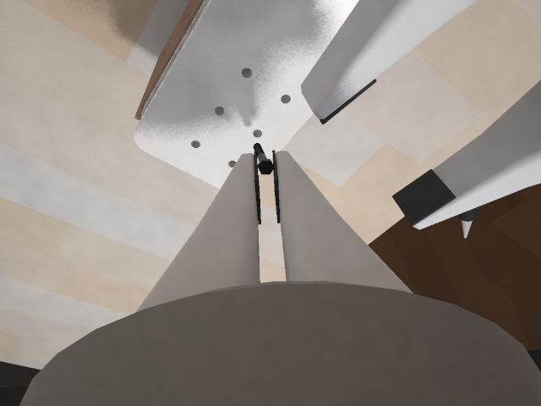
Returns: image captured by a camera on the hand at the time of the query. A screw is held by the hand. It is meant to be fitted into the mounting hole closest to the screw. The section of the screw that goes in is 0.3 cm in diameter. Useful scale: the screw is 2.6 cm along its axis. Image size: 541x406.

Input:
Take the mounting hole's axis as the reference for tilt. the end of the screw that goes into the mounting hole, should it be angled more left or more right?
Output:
right
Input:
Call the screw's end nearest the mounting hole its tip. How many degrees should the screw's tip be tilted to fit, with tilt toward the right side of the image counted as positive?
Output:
5.7°
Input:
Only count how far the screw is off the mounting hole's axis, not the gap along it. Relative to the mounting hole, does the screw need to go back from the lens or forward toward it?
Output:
Back from the lens, 1.9 mm.
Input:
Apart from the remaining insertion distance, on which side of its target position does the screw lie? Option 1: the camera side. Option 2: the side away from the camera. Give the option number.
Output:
1
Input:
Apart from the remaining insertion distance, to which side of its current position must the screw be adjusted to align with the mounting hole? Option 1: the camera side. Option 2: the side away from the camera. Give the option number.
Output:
2
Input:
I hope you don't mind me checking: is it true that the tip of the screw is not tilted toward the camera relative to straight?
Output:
Yes
